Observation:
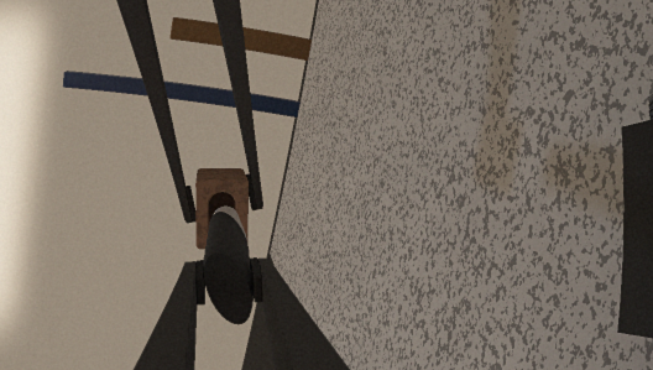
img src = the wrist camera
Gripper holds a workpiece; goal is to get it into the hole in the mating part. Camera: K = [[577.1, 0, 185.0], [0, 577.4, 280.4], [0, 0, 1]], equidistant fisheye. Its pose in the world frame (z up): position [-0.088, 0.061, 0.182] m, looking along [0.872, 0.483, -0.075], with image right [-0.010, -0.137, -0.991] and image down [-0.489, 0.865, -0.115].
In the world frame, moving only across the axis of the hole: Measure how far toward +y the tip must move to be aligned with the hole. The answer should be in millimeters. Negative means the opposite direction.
1
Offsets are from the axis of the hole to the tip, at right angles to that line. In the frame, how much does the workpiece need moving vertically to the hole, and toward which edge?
1 mm, toward the bottom edge
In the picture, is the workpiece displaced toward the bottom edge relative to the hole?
No
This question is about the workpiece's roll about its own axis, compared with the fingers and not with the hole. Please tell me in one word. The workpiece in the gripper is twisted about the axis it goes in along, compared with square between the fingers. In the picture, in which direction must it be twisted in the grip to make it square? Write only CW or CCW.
CW
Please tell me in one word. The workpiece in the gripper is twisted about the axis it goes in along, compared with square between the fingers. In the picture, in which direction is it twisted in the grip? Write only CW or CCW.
CCW
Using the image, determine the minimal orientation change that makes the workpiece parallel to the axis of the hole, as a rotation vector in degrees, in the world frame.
[0, -2, -1]
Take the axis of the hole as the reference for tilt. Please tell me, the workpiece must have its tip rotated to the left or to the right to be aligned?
To the left.
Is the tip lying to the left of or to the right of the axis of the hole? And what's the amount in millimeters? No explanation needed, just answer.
Right, 2 mm
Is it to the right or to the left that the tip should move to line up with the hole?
Left
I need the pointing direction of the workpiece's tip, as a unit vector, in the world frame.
[0.98, 0.17, -0.11]
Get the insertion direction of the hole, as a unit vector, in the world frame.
[0.99, 0.16, -0.07]
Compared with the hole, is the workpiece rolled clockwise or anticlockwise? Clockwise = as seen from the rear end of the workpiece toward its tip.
Anticlockwise
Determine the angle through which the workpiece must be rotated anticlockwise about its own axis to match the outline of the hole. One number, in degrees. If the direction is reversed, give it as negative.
-22
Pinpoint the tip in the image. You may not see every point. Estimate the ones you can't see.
(229, 226)
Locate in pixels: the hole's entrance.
(222, 215)
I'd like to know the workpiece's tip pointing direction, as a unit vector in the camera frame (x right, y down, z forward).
[0.08, -0.32, 0.94]
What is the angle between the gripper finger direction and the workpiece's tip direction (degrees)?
3°
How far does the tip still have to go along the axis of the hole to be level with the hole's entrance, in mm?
Unclear from nearly end-on: roughly 12 to 38 mm. A look from the side would help.
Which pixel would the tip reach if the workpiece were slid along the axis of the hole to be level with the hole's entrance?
(227, 212)
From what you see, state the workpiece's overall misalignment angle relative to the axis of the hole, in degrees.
3°
